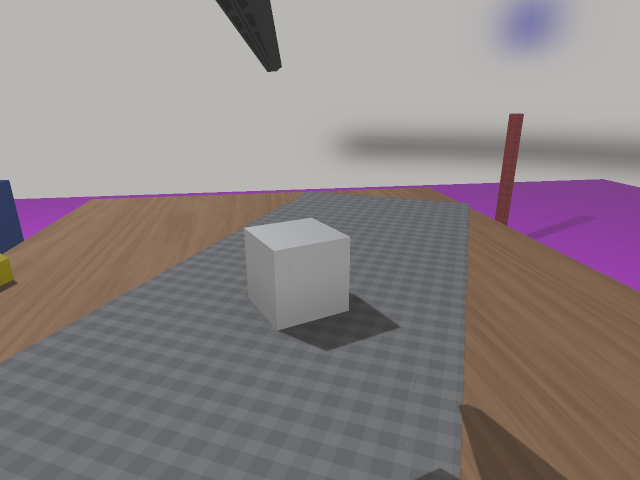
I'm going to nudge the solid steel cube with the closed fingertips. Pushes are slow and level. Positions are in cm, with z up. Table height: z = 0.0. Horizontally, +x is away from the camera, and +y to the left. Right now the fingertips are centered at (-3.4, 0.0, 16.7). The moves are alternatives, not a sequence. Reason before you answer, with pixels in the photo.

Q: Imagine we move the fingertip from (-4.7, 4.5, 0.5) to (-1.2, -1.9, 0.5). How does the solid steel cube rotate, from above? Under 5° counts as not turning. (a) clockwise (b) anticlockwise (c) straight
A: Center of mass: (296, 269)
Path: (213, 334) to (311, 309)
Looking along the push, its line passes 2.2 cm right of the center of mass.
Pushing on the right turns it counterclockwise.
Answer: b

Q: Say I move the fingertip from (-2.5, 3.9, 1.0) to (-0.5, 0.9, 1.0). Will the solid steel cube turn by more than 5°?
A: Center of mass: (296, 269)
Path: (229, 311) to (274, 298)
The line of the push goes through the center of mass.
That leaves almost no lever to turn it.
Answer: No

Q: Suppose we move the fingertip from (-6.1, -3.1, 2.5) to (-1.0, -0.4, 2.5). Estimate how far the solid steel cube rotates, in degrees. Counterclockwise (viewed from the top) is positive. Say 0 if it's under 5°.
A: Center of mass: (296, 269)
Path: (329, 318) to (290, 283)
Looking along the push, its line passes 1.1 cm left of the center of mass.
Pushing on the left turns it clockwise.
Answer: -16

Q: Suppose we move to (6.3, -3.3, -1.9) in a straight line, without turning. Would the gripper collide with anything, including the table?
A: Path of the gripper's tip: (274, 69) to (328, 293)
Height above the table: 16.7 cm to -1.9 cm
After 12.4 cm, a finger hits the solid steel cube at (311, 227).
Answer: Yes.

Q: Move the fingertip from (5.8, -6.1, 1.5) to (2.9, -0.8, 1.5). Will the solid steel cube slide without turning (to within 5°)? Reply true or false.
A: Center of mass: (296, 269)
Path: (359, 260) to (298, 274)
Looking along the push, its line passes 1.9 cm right of the center of mass.
Pushing on the right turns it counterclockwise.
Answer: false

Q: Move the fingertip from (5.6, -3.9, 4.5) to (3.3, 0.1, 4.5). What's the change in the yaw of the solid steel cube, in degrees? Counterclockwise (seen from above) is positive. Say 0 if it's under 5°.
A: Center of mass: (296, 269)
Path: (335, 229) to (287, 238)
Looking along the push, its line passes 2.7 cm right of the center of mass.
Pushing on the right turns it counterclockwise.
Answer: 38

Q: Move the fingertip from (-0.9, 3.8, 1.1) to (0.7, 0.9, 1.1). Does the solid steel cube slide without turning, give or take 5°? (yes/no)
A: Center of mass: (296, 269)
Path: (234, 300) to (276, 290)
Looking along the push, its line passes 0.8 cm left of the center of mass.
Pushing on the left turns it clockwise.
Answer: no

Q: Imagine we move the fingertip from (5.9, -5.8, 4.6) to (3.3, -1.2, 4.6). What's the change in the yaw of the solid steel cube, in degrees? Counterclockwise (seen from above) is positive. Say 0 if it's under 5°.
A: Center of mass: (296, 269)
Path: (358, 228) to (303, 237)
Looking along the push, its line passes 2.1 cm right of the center of mass.
Pushing on the right turns it counterclockwise.
Answer: 25
